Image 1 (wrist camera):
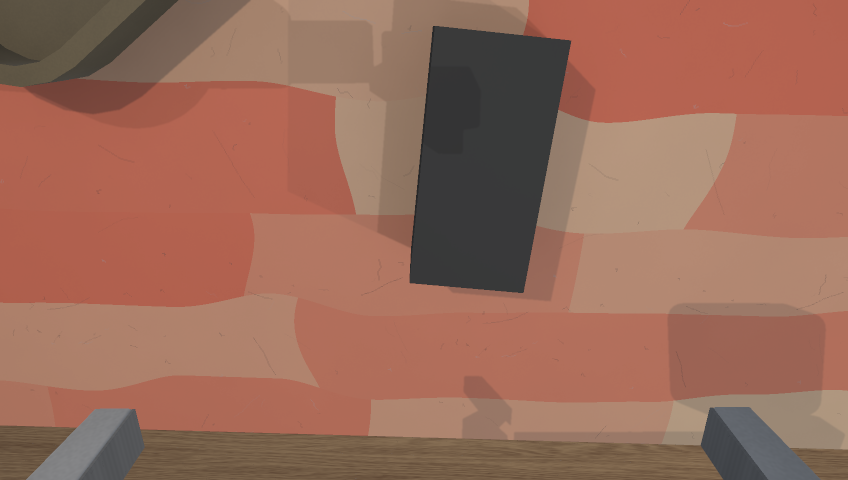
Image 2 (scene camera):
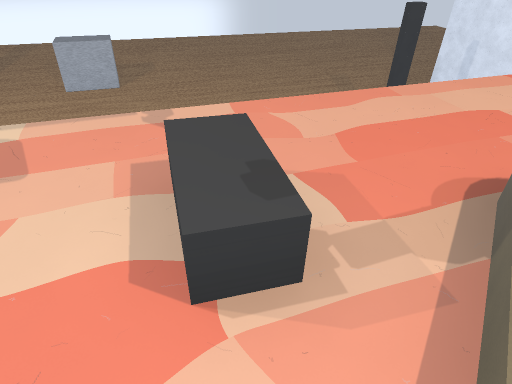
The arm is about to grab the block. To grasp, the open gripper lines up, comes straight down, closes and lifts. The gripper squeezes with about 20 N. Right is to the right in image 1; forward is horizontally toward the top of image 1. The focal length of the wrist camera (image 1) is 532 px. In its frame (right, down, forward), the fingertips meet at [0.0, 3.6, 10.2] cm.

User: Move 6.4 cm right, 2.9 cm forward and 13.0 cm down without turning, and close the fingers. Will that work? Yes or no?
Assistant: No
